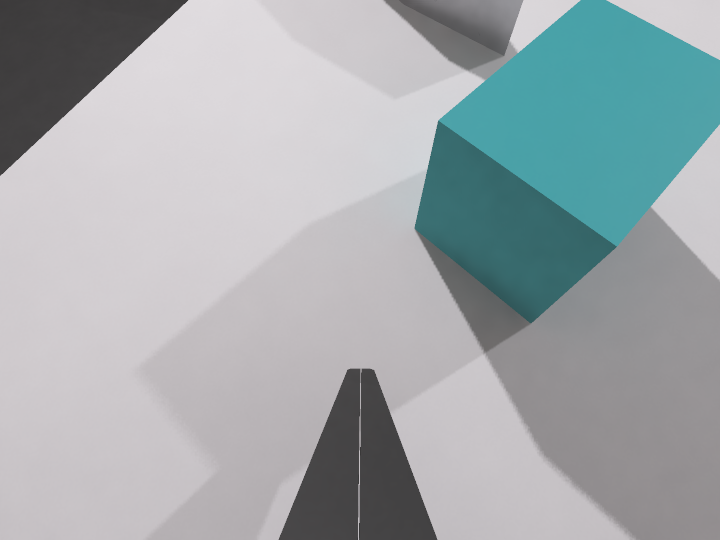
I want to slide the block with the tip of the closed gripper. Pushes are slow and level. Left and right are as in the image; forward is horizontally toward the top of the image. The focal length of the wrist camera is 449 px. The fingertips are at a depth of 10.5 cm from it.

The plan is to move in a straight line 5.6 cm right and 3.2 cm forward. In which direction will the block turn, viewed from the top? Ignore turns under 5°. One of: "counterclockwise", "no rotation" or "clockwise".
counterclockwise

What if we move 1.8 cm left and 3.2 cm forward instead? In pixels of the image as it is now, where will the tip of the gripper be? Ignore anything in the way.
(292, 255)

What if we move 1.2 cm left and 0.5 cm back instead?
(310, 396)

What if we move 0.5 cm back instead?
(360, 397)
